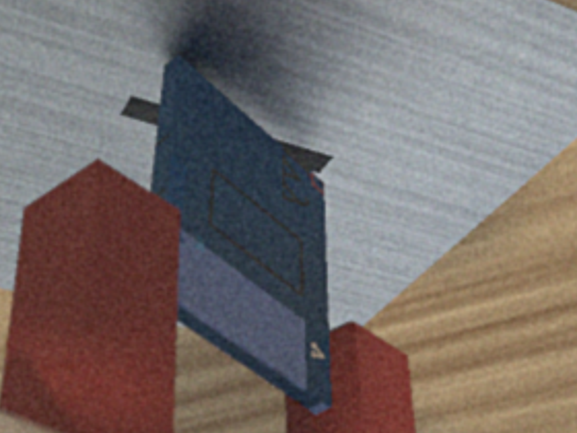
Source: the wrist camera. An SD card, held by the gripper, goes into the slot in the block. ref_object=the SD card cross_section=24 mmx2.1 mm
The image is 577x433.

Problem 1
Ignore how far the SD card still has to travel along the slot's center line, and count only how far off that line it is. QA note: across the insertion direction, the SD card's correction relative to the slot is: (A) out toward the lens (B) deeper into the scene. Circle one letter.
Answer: B
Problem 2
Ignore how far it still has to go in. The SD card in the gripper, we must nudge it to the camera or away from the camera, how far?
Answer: Away from the camera, 4.1 mm.
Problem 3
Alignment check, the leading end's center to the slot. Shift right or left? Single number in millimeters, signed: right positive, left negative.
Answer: -2.1
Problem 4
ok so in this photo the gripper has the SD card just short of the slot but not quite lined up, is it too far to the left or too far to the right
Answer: too far to the right
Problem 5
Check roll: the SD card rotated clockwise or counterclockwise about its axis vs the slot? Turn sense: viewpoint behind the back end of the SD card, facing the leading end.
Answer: Clockwise
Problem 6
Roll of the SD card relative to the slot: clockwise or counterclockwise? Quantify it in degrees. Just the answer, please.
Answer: Clockwise, 22°
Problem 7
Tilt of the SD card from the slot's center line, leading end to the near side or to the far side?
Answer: Far side
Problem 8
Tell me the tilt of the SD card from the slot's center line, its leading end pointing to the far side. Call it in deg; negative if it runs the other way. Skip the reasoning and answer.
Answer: 9
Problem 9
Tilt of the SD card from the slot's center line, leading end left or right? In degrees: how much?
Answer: Right, 3°
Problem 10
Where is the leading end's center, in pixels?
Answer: (248, 125)
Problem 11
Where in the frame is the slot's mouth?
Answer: (230, 136)
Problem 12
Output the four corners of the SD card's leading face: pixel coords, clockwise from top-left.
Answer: (164, 63), (178, 53), (324, 181), (310, 190)
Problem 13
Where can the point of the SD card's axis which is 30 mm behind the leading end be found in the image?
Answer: (241, 339)
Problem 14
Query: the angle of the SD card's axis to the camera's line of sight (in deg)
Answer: 41°
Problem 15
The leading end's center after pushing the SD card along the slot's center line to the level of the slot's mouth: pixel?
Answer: (248, 112)
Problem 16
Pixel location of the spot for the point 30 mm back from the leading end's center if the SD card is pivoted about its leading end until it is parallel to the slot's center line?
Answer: (256, 366)
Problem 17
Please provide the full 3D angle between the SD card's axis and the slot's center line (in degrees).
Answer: 10°
